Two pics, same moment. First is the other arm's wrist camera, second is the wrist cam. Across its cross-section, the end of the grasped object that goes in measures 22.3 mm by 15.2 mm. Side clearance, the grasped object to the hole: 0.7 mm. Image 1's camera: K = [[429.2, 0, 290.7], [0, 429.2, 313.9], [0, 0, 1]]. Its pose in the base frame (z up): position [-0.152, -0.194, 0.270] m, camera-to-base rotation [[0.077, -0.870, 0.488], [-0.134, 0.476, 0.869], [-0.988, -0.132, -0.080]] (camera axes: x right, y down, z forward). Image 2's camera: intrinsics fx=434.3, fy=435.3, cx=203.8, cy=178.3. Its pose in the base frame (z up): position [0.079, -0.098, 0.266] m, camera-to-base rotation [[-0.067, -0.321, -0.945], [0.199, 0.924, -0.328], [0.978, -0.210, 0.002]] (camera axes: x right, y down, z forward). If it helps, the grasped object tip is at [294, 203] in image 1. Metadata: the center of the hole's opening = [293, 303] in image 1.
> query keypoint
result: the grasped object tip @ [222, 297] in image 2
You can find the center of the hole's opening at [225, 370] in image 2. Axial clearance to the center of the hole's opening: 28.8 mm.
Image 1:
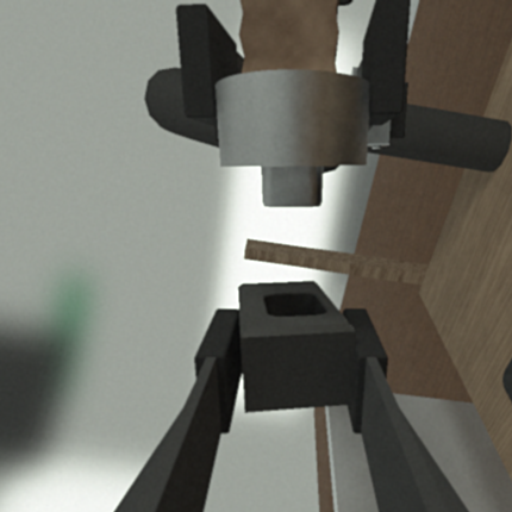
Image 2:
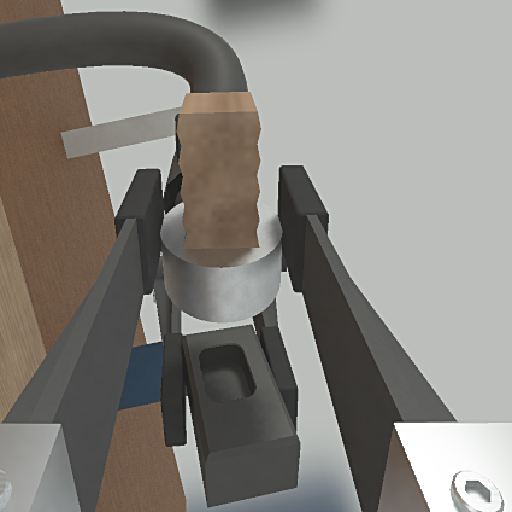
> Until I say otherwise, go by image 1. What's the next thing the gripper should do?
Turn the grasped object 12° anticlockwise, as seen from its rear end. Move the grasped object 3.5 mm further from the camera. Then slide it straight in.
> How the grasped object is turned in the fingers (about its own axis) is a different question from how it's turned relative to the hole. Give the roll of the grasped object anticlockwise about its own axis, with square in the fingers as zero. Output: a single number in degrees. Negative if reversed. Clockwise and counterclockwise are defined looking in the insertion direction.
0
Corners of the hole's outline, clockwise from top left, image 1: [262, 294], [313, 291], [329, 314], [268, 317]
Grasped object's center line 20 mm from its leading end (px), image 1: [293, 121]
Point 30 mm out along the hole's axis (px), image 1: [292, 198]
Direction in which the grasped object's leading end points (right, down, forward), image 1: [0.01, 0.94, 0.33]
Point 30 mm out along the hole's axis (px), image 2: [224, 301]
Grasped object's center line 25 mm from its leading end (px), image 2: [221, 231]
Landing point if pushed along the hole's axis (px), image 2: [223, 362]
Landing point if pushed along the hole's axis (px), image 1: [294, 306]
